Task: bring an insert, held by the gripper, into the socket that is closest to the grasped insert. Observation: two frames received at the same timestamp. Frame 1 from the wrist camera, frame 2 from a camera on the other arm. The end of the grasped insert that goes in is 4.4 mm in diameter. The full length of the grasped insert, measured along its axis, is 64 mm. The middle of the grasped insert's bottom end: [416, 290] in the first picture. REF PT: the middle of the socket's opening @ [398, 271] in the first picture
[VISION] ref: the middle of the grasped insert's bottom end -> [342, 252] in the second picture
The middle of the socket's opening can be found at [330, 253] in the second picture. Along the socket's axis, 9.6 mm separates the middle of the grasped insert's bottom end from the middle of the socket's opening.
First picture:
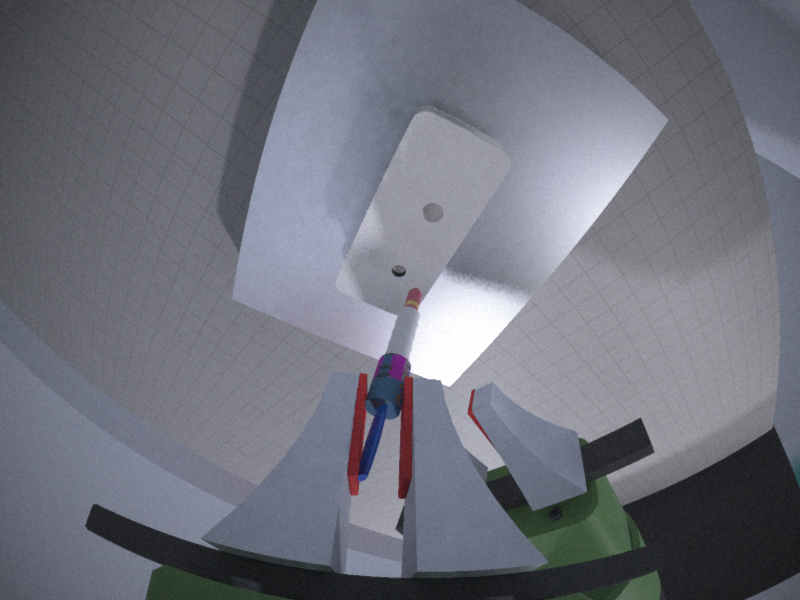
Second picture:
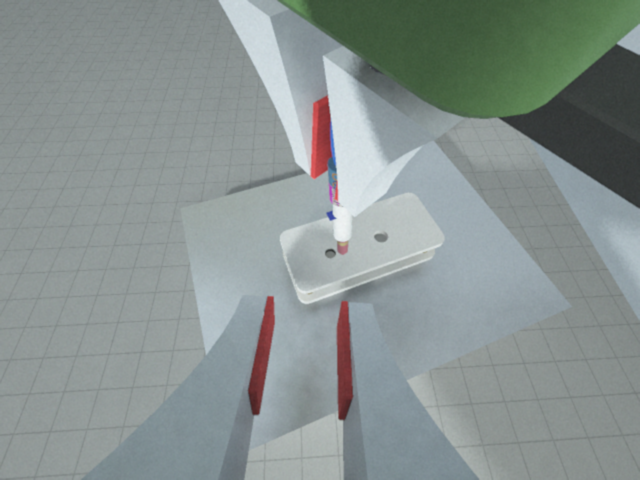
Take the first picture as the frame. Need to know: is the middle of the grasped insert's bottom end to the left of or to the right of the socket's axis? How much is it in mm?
right, 6.6 mm

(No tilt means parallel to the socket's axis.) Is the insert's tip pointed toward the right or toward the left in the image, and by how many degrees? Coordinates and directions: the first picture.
Toward the right, 6°

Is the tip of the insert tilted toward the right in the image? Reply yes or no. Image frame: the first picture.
yes

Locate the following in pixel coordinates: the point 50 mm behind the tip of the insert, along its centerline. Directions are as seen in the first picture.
[377, 423]

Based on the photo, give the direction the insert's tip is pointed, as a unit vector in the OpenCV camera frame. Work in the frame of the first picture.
[0.20, -0.62, 0.76]

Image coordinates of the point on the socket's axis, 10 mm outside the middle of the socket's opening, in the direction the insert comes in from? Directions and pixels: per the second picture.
[331, 241]

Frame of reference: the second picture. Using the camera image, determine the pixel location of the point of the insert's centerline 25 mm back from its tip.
[342, 212]

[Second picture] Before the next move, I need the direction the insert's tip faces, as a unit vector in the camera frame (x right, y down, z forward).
[0.06, 0.58, 0.82]

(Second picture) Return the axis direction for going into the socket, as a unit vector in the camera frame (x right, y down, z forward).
[-0.01, 0.51, 0.86]

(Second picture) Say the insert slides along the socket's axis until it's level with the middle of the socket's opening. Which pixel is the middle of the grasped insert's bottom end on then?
[341, 263]

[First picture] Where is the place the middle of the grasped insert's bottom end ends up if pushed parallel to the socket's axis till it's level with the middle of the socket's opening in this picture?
[418, 273]

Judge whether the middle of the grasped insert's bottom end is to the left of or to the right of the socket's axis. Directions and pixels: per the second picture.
right

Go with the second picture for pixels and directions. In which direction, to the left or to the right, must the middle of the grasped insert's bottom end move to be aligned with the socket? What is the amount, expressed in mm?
left, 5.0 mm

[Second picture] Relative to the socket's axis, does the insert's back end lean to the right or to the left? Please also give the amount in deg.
left, 4 degrees

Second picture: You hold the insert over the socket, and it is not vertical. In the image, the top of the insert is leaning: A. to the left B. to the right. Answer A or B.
A

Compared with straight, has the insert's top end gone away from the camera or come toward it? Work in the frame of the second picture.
Away

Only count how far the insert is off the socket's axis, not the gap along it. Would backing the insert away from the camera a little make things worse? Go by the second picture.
No

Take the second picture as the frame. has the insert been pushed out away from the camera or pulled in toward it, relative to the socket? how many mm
pulled in toward the camera, 4.3 mm
